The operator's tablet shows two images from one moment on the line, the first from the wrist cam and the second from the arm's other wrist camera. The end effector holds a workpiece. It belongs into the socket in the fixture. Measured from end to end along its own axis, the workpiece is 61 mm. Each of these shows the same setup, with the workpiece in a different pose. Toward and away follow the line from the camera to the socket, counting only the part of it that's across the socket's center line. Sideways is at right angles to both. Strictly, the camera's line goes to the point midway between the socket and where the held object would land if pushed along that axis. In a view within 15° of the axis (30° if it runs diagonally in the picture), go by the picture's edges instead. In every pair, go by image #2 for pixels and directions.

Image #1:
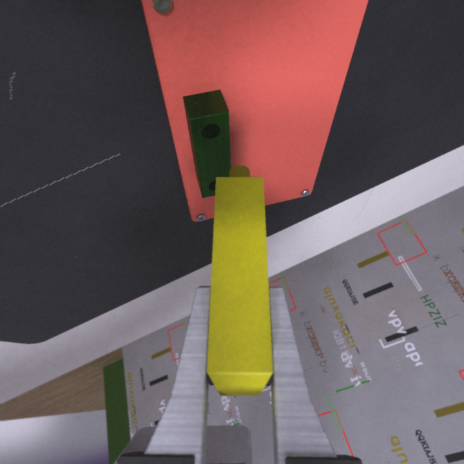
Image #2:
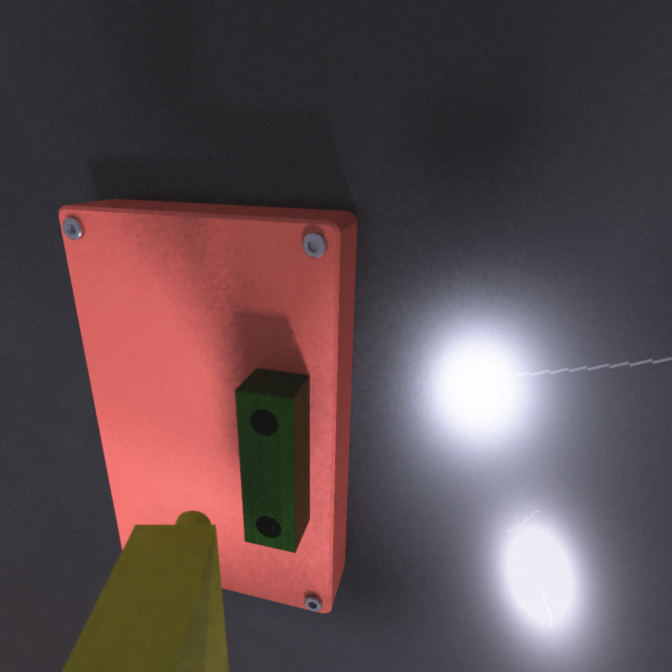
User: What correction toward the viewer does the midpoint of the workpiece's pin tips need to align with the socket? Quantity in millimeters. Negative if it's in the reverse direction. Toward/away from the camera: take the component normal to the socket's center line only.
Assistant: 7
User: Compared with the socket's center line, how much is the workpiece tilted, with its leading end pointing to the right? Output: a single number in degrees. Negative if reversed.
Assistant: -13.9
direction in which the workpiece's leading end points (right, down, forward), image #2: [-0.03, -0.36, 0.93]

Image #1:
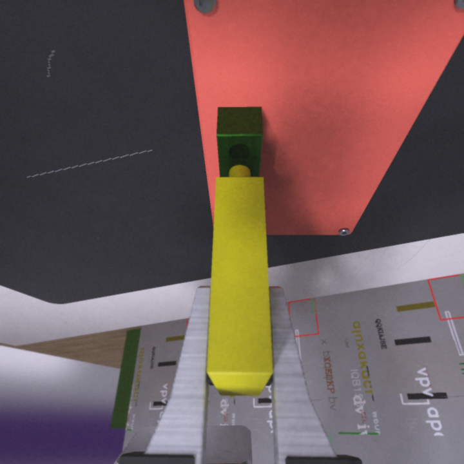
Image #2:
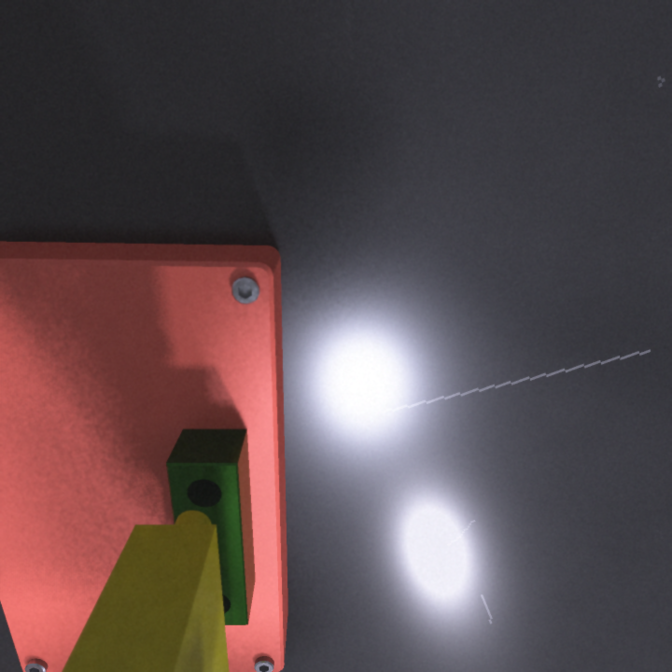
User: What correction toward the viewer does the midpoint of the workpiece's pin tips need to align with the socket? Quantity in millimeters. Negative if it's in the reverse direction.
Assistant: 0
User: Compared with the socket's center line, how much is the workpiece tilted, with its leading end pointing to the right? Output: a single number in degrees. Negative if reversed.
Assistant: 0.0
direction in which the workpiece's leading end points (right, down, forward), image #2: [-0.03, -0.36, 0.93]

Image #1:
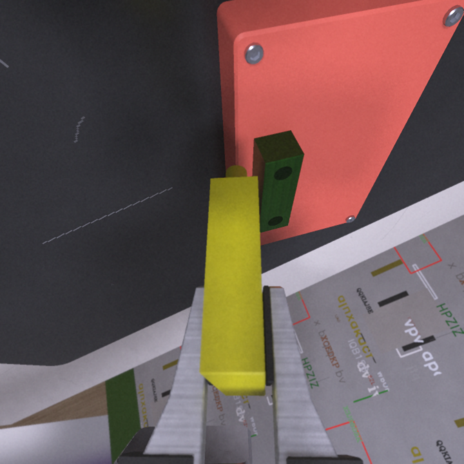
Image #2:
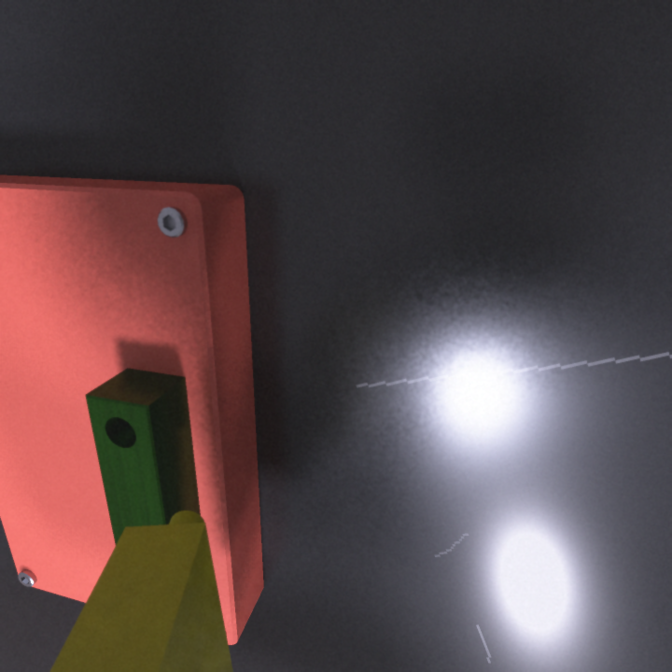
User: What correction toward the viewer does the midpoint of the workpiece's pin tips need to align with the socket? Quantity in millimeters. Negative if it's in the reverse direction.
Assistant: 1
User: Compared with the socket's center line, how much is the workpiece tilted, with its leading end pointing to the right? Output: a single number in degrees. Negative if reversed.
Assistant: -13.4
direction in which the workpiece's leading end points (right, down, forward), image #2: [-0.03, -0.36, 0.93]

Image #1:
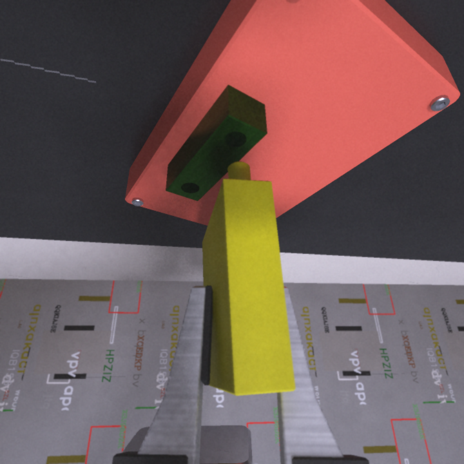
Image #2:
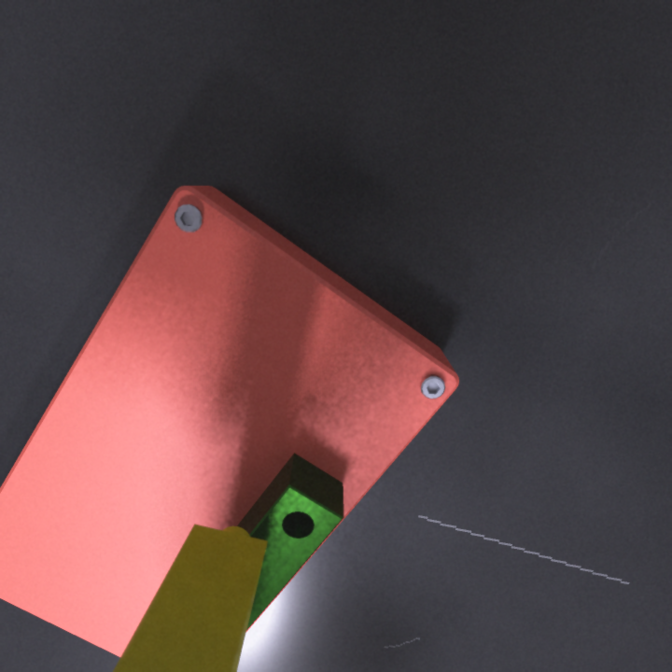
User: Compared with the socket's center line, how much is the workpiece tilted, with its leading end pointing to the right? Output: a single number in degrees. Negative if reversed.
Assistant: 3.4
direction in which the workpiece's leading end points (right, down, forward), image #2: [0.04, -0.21, 0.98]

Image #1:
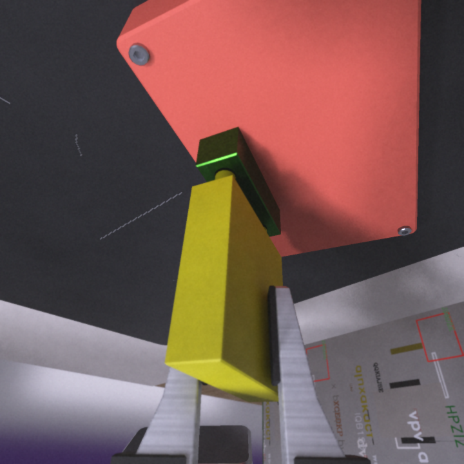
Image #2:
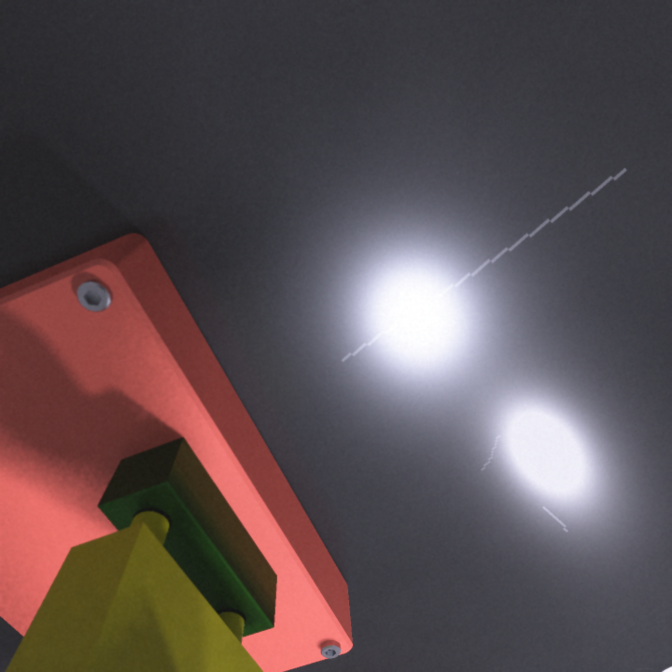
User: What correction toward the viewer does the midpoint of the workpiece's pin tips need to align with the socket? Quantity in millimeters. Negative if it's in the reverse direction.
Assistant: 0
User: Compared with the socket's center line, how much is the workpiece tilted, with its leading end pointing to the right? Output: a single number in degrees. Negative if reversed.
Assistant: 0.1
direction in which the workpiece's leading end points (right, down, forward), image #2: [-0.06, -0.44, 0.90]

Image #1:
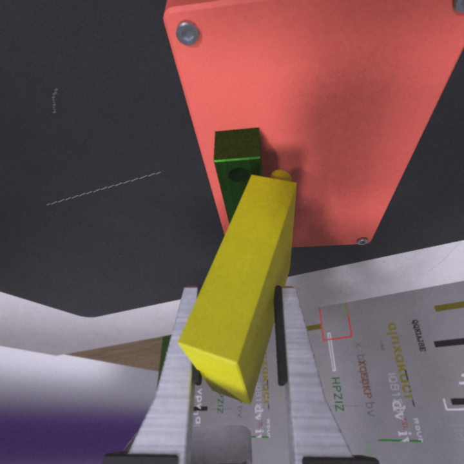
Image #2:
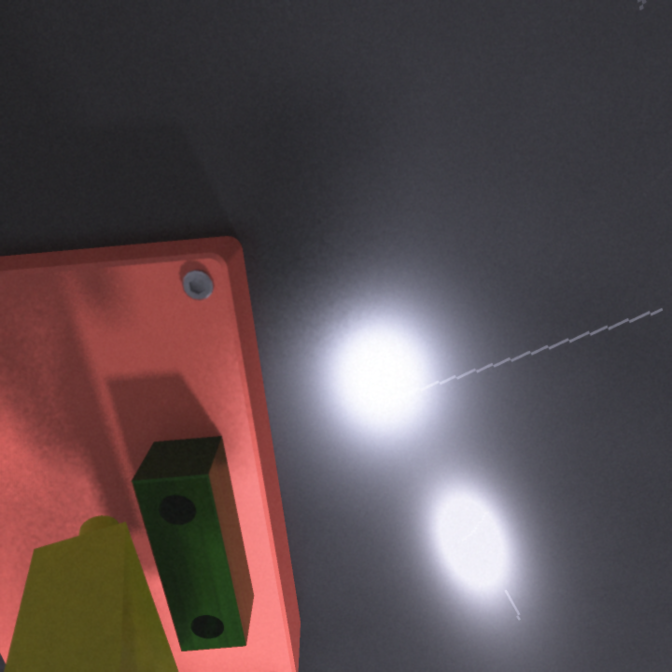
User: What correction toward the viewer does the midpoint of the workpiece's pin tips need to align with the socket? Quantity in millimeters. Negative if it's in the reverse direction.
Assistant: 5
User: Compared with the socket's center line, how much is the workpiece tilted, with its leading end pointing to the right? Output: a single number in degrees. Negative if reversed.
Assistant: -18.7
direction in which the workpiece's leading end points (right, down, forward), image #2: [-0.35, -0.40, 0.85]
